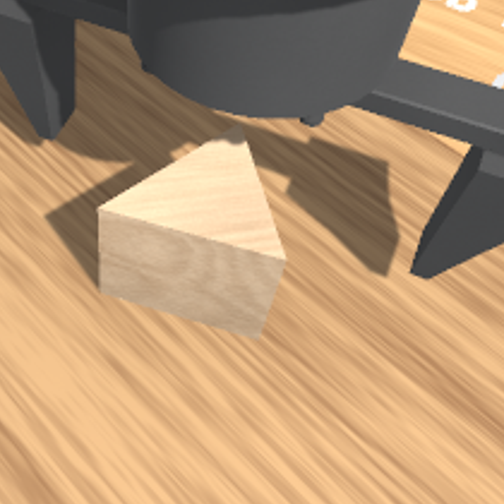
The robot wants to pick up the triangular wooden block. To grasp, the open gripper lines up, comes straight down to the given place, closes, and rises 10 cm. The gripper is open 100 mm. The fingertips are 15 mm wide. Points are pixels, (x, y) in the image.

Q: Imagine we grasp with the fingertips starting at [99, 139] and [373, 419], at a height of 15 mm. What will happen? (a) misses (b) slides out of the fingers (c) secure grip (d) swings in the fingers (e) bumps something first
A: c
